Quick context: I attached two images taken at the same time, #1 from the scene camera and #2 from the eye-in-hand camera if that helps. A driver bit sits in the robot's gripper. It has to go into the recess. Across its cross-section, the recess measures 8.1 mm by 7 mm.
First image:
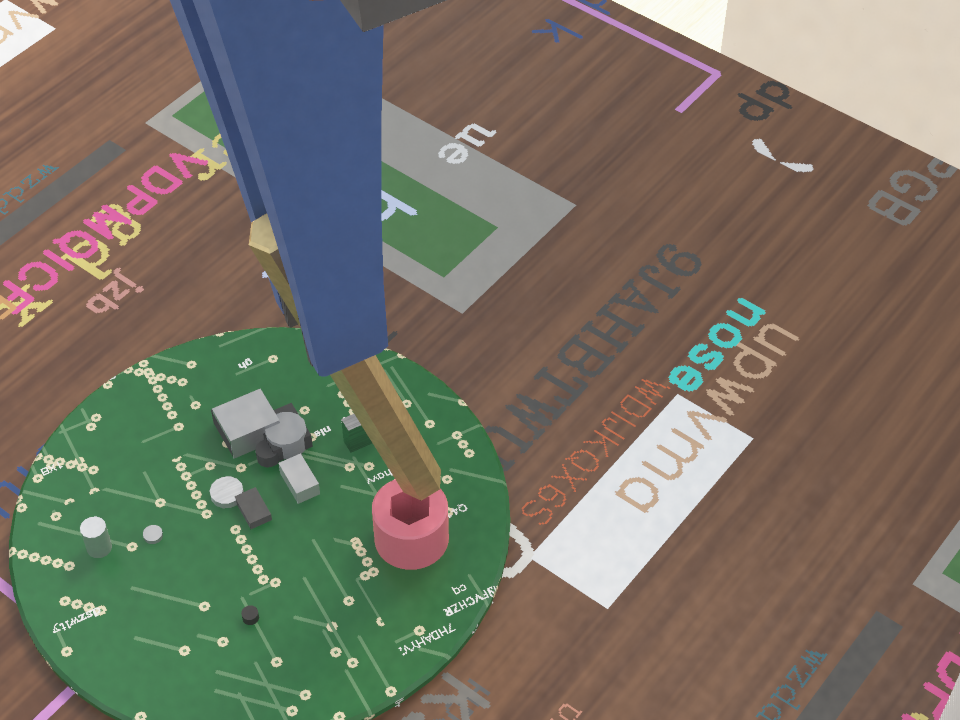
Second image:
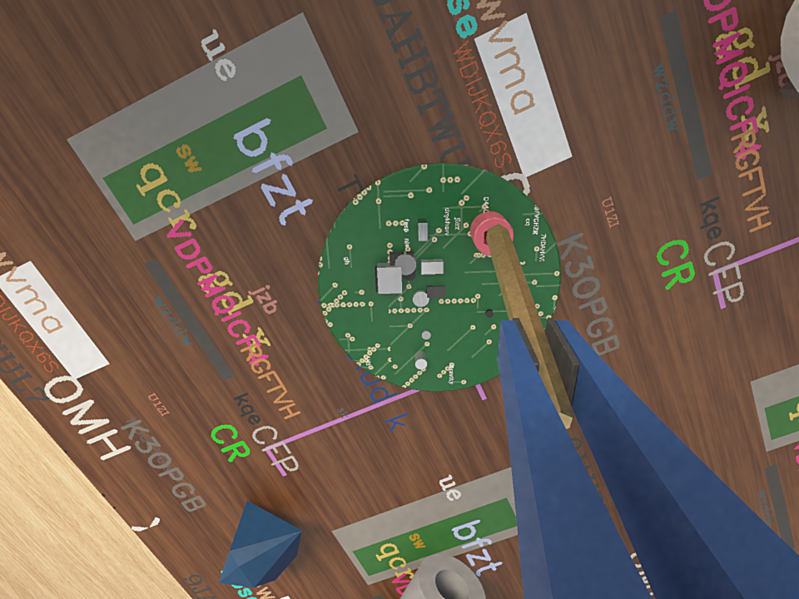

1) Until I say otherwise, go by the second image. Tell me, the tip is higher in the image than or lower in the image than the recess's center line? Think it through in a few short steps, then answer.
Tip at (496, 233), recess at (493, 237)
Gap along the axis ≈ 5.4 mm
Pushed straight in, it lands at (493, 229)
Its miss has a component of 8.2 px toward the top of the picture
Scale that way ≈ 2.8 px/mm
Offset = 8.2 / 2.8 = 2.9 mm
=> higher
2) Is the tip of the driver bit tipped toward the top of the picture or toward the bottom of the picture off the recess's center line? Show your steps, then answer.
Tip at (496, 233)
50 mm back along its center line: (528, 331)
If it were straight, that would be at (533, 285)
The difference has a component of 49.5 px toward the bottom of the picture
At about 3.65 px/mm, that's 49.5 / 3.65 = 13.6 mm
Its back end leans asin(13.6 / 50) = 16° that way, so its tip points toward the top of the picture
=> up
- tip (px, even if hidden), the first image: (422, 482)
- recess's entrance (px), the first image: (409, 506)
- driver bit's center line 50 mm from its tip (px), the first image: (336, 337)
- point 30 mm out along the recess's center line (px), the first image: (403, 405)
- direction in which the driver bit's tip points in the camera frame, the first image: [0.24, 0.51, 0.83]
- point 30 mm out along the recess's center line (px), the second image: (511, 264)
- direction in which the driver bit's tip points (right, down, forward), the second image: [-0.01, -0.61, 0.79]
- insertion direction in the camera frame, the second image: [0.00, -0.38, 0.93]
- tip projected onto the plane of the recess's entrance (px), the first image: (423, 499)
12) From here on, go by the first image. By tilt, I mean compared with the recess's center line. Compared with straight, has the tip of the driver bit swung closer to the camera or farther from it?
farther
